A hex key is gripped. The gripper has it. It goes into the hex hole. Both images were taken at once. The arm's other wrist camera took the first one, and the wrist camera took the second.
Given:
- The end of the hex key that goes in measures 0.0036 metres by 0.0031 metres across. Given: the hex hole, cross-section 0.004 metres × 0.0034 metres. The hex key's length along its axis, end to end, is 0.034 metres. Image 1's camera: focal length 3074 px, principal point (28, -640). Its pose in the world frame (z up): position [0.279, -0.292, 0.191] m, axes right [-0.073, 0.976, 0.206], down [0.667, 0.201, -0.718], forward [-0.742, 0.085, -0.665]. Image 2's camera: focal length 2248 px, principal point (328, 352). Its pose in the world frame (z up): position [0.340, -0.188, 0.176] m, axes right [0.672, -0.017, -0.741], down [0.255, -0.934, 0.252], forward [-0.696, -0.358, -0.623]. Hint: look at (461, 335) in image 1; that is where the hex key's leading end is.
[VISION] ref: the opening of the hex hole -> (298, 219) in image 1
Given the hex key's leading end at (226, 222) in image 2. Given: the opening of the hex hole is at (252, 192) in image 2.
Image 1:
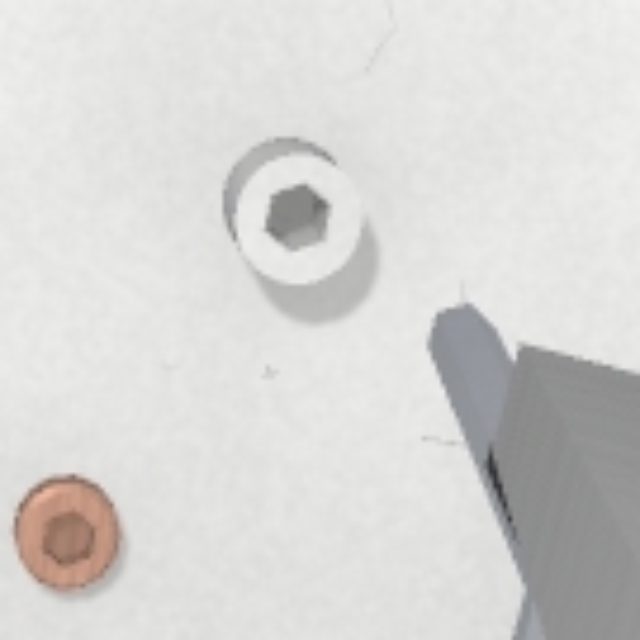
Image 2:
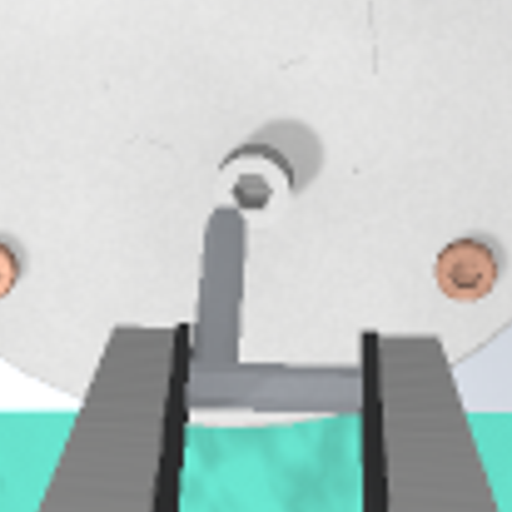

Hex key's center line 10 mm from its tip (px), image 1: (490, 402)
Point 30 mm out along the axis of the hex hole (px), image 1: (413, 365)
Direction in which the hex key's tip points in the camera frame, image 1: [0.00, 0.00, 1.00]
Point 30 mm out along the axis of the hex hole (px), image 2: (221, 295)
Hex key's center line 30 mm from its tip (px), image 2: (213, 375)
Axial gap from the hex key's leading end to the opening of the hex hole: 23 mm
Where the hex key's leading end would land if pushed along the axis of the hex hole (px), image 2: (249, 151)
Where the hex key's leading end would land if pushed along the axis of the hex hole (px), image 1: (369, 229)
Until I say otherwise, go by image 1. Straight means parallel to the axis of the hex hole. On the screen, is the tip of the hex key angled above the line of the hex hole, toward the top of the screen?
Yes
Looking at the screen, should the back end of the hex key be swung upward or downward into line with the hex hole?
upward
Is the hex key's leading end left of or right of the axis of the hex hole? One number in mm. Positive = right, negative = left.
4
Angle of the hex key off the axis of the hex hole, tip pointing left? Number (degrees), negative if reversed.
-5
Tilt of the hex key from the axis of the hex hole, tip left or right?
Right
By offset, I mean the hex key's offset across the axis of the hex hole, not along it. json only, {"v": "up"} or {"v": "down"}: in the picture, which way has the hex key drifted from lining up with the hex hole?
{"v": "down"}
